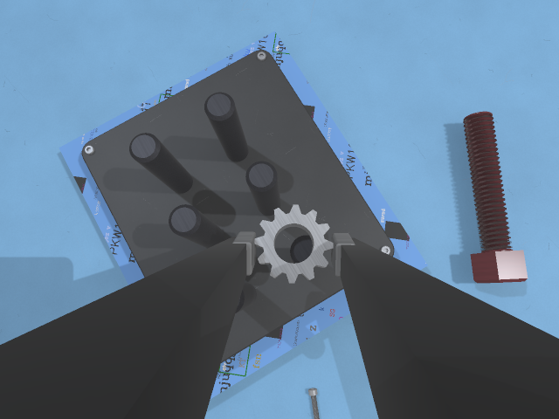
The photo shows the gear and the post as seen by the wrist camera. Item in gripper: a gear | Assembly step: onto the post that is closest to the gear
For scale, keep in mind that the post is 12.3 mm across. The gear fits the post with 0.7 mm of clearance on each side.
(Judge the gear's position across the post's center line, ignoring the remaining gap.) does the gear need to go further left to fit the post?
no

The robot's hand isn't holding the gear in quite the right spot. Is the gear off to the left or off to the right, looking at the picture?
It's off to the left.

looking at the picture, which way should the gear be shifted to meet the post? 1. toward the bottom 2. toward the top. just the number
1

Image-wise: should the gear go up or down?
Down

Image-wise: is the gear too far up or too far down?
Too far up
